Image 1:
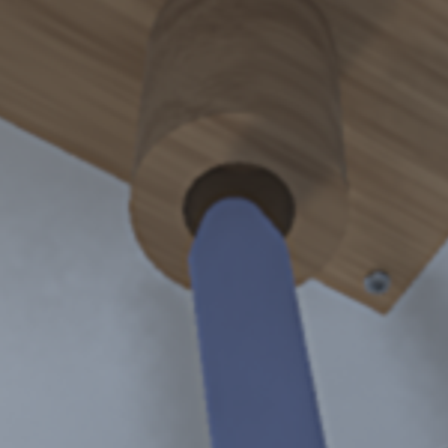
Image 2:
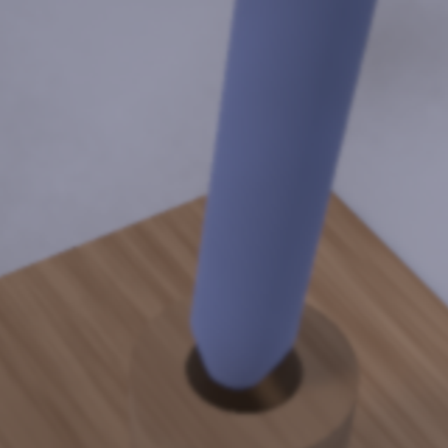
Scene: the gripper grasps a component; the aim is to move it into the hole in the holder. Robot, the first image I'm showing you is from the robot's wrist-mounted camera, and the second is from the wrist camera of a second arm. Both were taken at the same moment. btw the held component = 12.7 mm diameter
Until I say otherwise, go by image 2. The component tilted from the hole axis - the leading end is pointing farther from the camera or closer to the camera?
Farther

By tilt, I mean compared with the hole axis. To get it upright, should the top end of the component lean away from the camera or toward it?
away

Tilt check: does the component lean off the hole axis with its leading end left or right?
Left

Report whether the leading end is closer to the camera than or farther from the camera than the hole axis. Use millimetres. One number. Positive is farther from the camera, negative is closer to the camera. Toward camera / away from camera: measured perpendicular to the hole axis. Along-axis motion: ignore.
-0.3
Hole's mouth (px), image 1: [239, 211]
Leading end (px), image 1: [232, 222]
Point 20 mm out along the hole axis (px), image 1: [237, 300]
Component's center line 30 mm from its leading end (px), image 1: [257, 377]
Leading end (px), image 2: [236, 361]
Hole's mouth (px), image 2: [244, 369]
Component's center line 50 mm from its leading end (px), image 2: [296, 44]
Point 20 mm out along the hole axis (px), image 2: [253, 249]
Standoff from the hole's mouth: 1.6 mm
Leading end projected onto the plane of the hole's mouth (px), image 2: [236, 370]
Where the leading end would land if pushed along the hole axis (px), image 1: [233, 215]

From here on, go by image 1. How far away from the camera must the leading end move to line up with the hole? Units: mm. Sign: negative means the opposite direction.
-0.7
